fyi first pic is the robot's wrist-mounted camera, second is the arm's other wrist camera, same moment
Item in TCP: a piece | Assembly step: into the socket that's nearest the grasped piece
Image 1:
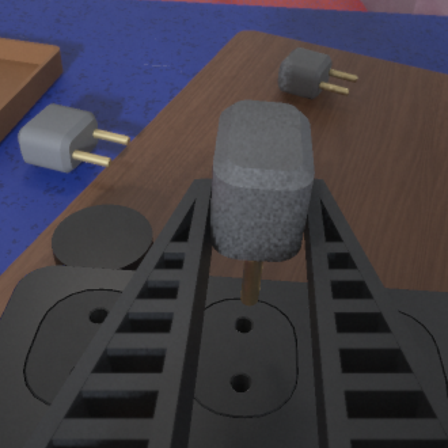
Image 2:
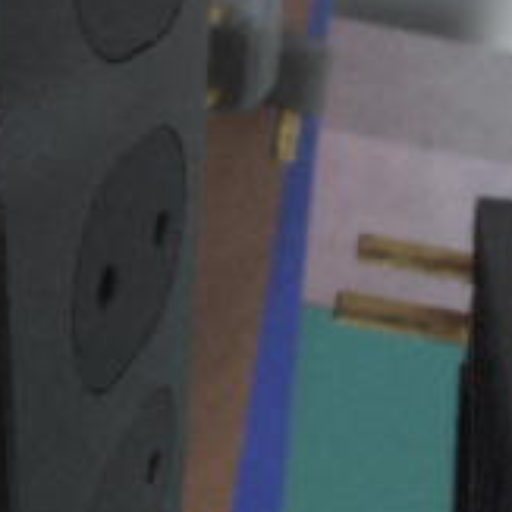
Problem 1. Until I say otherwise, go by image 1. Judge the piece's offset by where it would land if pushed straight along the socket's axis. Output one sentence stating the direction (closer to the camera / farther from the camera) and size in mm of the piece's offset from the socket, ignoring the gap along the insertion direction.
The piece is 6.1 mm farther from the camera.

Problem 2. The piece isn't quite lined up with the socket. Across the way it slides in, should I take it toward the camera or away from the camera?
toward
